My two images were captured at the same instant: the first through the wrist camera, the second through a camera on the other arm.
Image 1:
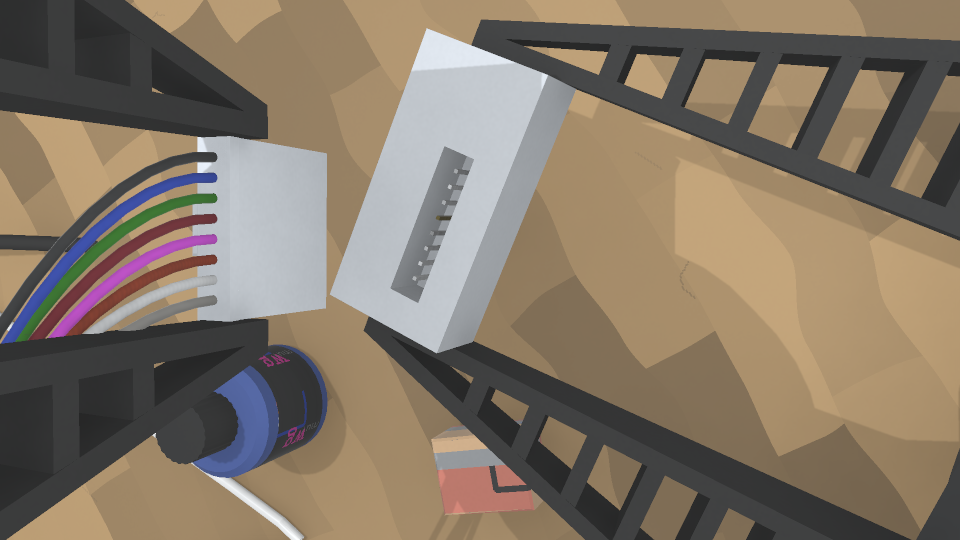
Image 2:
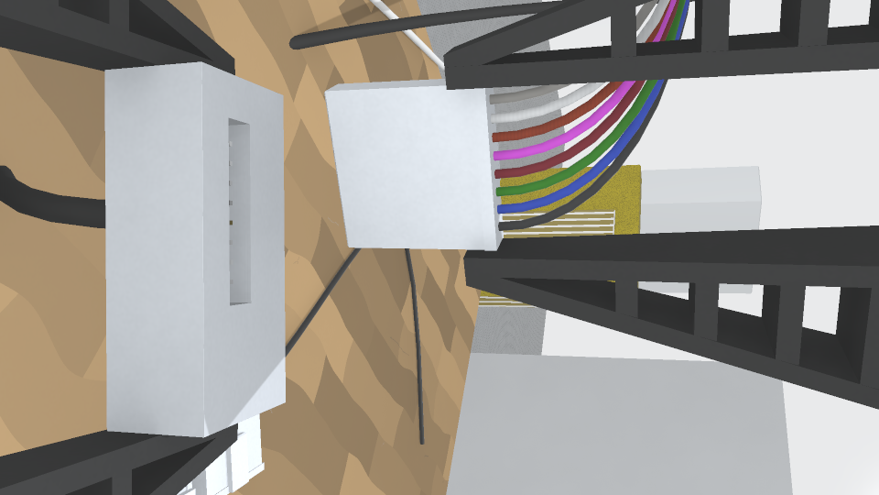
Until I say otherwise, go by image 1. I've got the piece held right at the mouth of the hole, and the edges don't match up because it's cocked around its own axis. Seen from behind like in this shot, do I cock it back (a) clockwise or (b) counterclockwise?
a
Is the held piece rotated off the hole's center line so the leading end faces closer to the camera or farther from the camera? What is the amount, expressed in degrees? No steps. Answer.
farther, 1 degree
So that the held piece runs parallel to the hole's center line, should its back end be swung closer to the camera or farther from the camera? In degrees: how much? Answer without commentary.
farther, 1 degree
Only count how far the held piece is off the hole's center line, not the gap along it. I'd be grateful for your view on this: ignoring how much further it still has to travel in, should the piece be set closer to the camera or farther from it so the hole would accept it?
closer
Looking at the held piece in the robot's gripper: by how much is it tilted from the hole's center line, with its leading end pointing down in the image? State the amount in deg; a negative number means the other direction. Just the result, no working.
+1
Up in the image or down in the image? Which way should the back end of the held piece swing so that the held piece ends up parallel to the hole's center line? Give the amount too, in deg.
down, 1 degree
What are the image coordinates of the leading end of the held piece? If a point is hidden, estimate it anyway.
(314, 230)
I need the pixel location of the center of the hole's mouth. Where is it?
(431, 225)
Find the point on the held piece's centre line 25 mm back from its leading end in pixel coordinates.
(219, 229)
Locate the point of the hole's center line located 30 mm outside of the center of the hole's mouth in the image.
(337, 225)
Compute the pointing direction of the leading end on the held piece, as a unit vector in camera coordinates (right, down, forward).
[0.39, -0.03, 0.92]
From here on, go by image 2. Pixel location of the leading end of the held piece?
(341, 167)
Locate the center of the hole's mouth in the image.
(240, 212)
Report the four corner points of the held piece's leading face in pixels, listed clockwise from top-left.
(323, 91), (336, 84), (358, 235), (347, 247)
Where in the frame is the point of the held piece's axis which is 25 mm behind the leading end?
(487, 165)
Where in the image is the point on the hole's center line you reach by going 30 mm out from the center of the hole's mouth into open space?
(430, 208)
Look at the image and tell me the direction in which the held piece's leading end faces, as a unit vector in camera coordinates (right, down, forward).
[-0.96, -0.01, 0.28]
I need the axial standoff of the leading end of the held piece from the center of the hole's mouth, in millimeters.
9.9 mm
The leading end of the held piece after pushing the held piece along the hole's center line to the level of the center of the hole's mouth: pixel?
(288, 169)
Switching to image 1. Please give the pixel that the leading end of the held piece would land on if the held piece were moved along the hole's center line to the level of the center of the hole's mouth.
(344, 230)
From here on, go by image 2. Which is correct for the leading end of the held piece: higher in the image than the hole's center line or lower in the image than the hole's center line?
higher
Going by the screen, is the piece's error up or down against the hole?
The error is up on the screen.
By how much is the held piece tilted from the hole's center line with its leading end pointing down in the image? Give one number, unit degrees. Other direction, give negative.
-1
